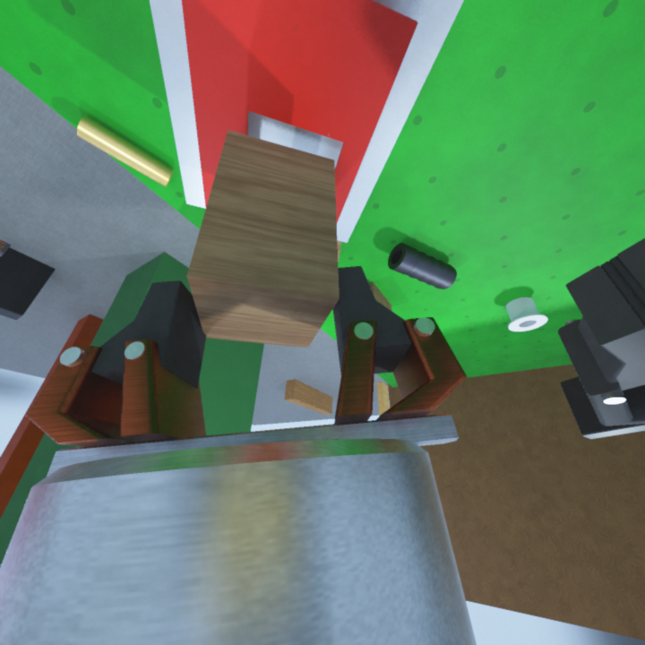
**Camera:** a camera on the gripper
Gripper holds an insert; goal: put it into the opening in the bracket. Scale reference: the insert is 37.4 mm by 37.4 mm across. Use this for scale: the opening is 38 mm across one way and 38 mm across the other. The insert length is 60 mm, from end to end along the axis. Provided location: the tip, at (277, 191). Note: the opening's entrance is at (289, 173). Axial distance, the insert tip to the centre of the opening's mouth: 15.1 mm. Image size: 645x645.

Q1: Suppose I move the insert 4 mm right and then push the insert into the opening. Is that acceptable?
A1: No. Swing the insert's tail end 3° left and 3° towards the camera, pivoting on its tip. Then make that move, and slide it straight in.
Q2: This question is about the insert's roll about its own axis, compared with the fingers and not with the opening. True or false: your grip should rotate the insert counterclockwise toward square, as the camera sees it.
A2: True
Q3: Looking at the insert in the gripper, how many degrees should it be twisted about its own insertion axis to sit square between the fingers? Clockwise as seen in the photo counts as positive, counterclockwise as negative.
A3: -17°
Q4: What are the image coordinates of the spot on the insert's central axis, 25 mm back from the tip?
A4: (272, 236)
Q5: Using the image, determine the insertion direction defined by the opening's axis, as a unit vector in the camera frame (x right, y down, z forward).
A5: [0.03, -0.86, 0.50]
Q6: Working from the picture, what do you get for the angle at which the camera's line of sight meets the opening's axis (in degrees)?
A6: 31
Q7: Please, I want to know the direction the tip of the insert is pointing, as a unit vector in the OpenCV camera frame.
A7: [0.00, -0.89, 0.45]
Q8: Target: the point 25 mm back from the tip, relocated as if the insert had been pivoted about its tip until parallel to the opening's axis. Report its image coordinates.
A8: (269, 233)
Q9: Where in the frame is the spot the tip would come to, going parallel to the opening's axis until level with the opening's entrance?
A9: (281, 170)
